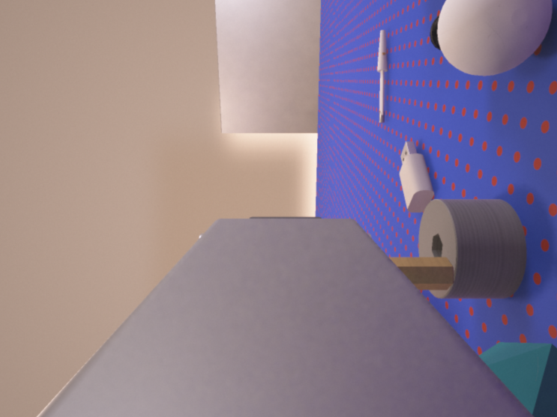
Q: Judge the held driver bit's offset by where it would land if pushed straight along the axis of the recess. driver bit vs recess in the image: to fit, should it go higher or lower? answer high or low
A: high
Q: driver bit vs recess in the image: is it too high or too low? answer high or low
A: low
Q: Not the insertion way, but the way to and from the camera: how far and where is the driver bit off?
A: 16.3 mm too close to the camera
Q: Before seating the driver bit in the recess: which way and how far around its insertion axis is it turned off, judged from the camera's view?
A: counterclockwise 17°
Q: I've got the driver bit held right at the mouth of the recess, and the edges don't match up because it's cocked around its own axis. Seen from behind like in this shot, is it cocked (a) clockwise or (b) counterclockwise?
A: b
